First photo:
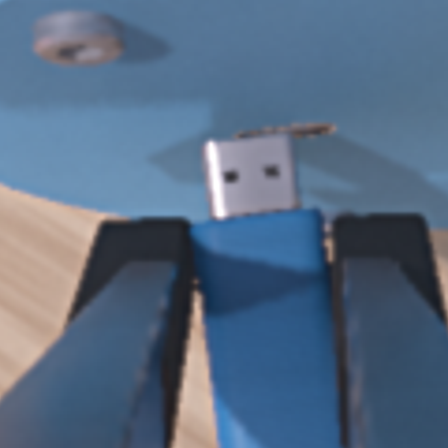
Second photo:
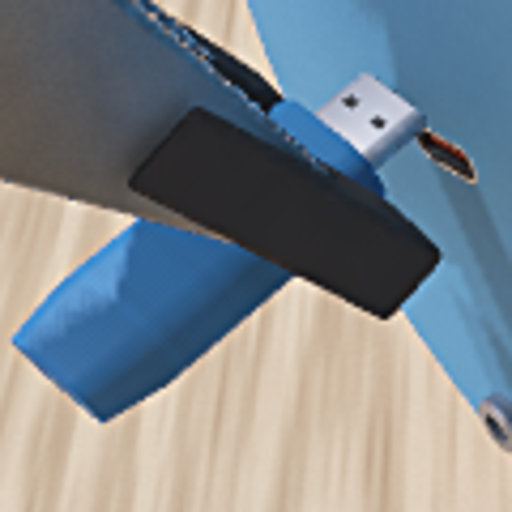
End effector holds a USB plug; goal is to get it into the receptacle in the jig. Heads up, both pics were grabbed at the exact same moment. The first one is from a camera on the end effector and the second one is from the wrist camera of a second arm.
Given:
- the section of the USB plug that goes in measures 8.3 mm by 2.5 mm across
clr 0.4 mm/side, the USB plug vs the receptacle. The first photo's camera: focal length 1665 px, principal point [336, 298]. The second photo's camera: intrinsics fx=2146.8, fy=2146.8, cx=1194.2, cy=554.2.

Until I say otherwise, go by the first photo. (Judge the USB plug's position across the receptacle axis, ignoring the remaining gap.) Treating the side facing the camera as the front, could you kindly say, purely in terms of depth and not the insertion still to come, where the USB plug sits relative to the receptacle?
In front of it

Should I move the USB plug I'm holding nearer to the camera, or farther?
I should move it farther.

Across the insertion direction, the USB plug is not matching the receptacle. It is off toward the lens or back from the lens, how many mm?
Toward the lens, 5.5 mm.

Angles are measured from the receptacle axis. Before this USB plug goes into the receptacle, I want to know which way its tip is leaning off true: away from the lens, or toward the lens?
Toward the lens

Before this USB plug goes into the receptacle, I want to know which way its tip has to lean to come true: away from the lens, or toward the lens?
Away from the lens

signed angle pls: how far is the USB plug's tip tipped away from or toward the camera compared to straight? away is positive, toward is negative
-13°

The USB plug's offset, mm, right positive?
-3.4 mm

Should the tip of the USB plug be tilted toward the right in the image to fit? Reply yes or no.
yes
